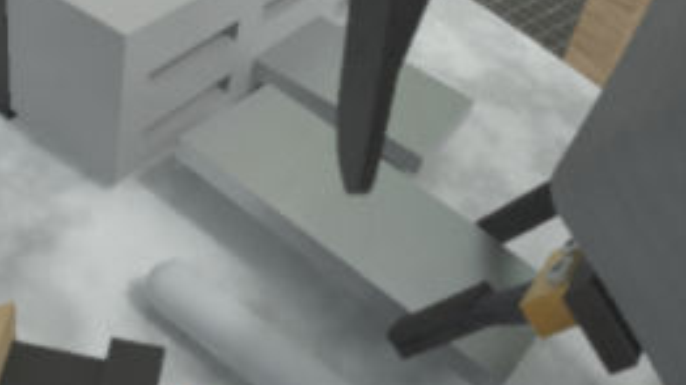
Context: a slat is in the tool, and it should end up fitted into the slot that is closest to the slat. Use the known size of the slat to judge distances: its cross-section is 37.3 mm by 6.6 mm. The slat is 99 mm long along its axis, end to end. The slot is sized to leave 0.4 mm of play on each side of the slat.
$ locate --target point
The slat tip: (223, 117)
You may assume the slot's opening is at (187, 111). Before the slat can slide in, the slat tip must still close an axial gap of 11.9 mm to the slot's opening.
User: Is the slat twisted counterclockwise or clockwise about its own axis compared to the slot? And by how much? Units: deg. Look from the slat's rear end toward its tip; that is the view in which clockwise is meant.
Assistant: 2° clockwise

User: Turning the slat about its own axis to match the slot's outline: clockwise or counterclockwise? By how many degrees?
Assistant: 2° counterclockwise

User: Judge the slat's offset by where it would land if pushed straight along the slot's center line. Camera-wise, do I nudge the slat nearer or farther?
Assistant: farther

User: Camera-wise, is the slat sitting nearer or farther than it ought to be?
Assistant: nearer

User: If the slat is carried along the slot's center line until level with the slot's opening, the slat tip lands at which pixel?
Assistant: (189, 97)

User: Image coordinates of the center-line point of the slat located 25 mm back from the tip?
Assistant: (295, 169)

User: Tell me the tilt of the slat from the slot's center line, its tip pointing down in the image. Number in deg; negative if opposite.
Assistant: -3

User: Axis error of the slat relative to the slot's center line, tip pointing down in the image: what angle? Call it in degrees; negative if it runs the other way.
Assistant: -3

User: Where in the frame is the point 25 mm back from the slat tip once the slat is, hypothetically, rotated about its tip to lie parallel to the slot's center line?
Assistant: (298, 165)

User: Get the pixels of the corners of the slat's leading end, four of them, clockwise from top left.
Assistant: (178, 136), (267, 82), (262, 101), (174, 156)

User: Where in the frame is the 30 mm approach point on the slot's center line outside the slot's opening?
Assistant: (273, 165)
